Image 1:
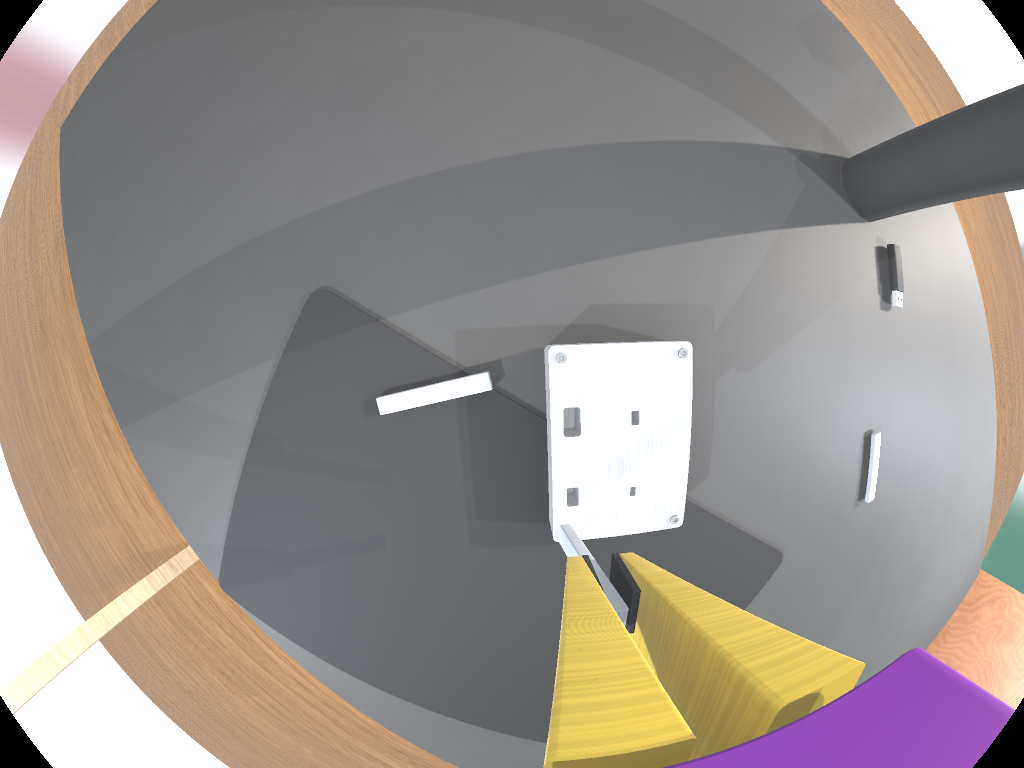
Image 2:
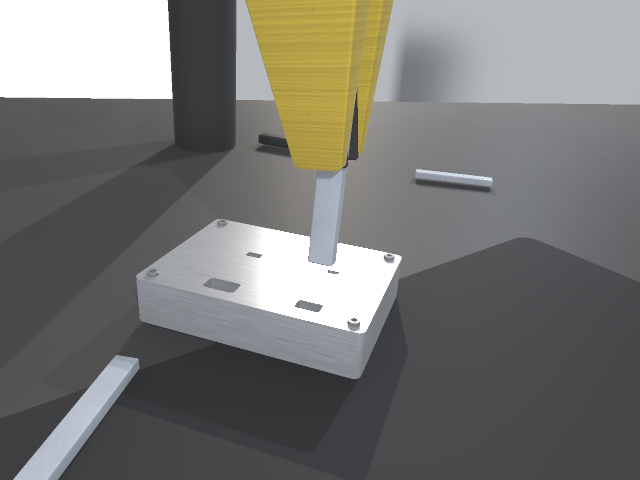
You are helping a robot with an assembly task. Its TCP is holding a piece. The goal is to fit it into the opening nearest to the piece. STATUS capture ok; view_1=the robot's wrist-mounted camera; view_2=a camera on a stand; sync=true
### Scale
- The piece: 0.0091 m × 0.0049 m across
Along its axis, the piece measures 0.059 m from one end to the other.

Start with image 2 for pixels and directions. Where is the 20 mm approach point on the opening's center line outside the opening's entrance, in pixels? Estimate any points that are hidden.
[311, 259]

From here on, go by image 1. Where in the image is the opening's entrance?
[572, 497]

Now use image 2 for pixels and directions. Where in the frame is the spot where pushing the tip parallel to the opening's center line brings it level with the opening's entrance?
[317, 318]

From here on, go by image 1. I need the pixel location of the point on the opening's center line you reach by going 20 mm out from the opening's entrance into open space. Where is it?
[579, 516]

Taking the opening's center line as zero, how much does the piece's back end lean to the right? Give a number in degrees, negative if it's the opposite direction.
9

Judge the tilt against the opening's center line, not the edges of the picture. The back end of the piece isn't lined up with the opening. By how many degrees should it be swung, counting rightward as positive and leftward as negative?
-9°

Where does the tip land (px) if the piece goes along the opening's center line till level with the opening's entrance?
[558, 509]

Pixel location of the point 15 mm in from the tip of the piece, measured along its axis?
[575, 550]

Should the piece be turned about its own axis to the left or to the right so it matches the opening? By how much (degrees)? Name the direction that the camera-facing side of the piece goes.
Left, 3 degrees

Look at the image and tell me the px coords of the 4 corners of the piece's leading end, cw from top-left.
[560, 525], [569, 524], [568, 540], [559, 541]

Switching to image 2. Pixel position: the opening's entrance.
[308, 306]

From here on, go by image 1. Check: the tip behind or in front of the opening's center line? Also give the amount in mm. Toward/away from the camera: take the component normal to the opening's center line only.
Behind, 3.9 mm

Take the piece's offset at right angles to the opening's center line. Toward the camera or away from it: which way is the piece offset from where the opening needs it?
Away

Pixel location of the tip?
[564, 533]

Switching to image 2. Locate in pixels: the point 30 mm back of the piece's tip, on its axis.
[331, 178]

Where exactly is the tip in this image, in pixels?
[321, 262]

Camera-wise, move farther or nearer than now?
Farther

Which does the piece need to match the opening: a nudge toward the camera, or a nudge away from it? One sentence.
It needs a nudge away from the camera.
